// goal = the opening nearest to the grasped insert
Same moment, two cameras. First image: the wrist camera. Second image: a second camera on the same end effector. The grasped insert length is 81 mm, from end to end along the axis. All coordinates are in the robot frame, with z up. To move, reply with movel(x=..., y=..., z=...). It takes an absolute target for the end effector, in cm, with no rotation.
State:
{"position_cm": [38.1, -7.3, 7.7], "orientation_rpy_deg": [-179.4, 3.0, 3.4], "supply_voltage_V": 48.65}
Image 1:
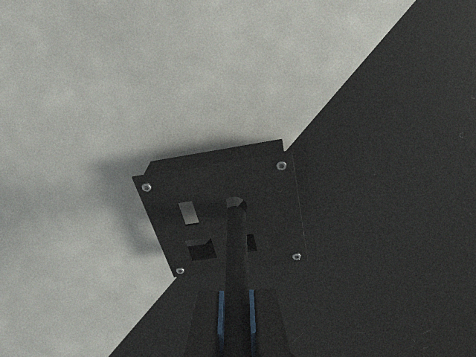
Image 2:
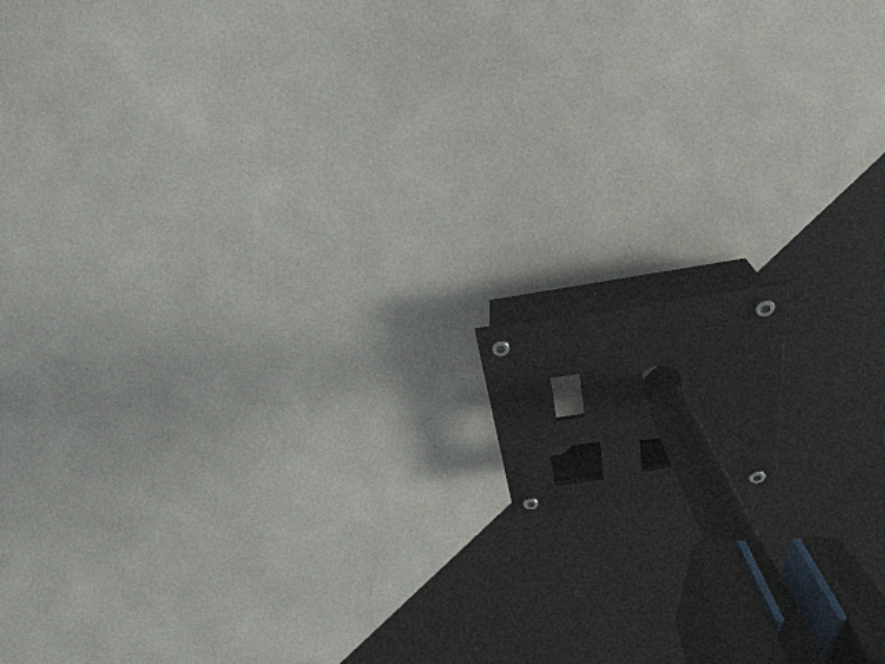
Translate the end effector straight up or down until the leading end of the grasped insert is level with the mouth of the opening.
movel(x=38.1, y=-7.3, z=7.2)
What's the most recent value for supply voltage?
48.65 V
